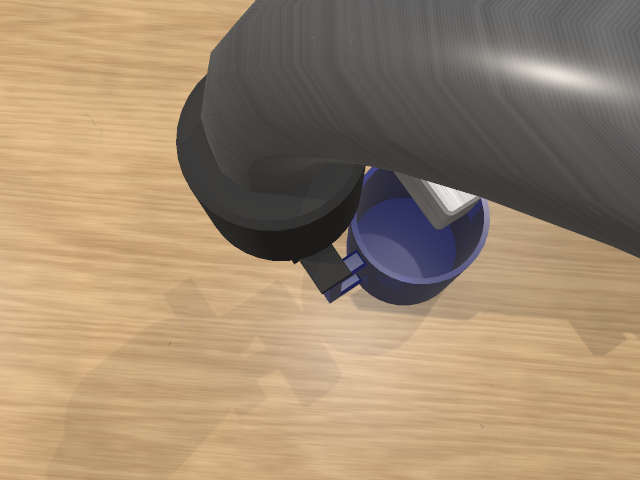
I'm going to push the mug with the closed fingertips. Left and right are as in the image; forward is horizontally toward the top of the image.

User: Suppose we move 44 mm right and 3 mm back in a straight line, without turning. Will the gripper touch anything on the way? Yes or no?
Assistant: Yes
